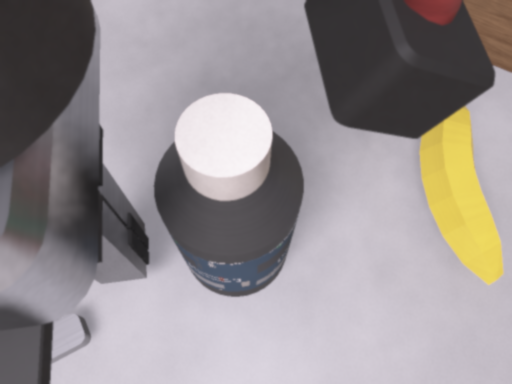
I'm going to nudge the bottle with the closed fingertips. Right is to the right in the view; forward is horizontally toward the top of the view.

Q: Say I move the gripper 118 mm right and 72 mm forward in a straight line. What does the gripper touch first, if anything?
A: The bottle
